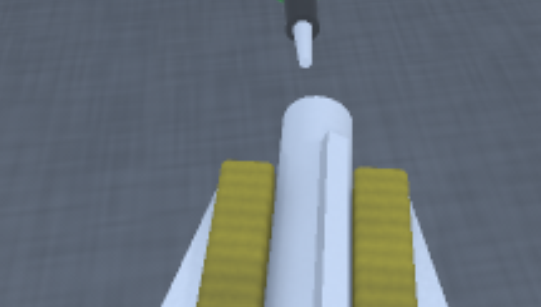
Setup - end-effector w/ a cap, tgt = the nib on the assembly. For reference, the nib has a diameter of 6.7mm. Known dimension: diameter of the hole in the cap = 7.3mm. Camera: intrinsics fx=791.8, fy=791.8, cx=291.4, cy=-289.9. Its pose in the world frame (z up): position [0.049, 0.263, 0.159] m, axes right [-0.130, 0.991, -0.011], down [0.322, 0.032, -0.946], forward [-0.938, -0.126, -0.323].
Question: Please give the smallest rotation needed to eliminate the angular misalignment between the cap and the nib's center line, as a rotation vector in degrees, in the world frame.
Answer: [0, 0, 7]
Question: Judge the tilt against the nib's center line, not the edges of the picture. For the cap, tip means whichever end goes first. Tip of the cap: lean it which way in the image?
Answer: Left
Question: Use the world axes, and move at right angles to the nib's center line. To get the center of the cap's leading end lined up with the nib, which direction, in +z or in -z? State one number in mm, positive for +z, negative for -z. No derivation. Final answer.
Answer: 3.4
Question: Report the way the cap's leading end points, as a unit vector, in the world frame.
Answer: [-1.00, -0.06, 0.00]
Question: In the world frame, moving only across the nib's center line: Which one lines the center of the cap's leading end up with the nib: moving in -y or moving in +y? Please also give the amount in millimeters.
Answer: -y, 1.4 mm
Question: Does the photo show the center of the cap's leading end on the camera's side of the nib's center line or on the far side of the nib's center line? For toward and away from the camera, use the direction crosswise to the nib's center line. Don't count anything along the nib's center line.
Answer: far side
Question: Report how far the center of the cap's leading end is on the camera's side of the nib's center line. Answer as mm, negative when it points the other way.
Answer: -3.5
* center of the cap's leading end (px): [317, 122]
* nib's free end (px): [305, 62]
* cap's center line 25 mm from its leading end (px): [309, 284]
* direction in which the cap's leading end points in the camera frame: [0.07, -0.32, 0.94]
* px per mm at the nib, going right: 6.1
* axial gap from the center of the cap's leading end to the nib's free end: 8.7 mm
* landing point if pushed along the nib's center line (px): [313, 79]
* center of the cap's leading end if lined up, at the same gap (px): [308, 105]
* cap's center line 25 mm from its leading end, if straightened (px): [333, 285]
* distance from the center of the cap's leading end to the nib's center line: 3.7 mm
